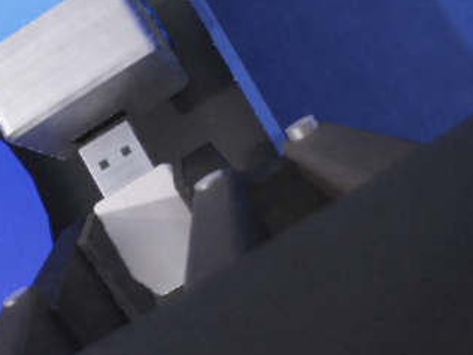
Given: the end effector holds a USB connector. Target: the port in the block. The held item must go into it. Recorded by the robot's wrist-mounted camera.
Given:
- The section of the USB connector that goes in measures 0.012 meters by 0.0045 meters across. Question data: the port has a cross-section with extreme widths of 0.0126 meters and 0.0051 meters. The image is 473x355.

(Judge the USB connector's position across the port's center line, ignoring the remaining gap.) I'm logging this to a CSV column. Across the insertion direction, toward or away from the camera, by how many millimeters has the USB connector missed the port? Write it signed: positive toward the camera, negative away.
3.9

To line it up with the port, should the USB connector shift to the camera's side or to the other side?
the other side

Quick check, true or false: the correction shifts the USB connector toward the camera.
False
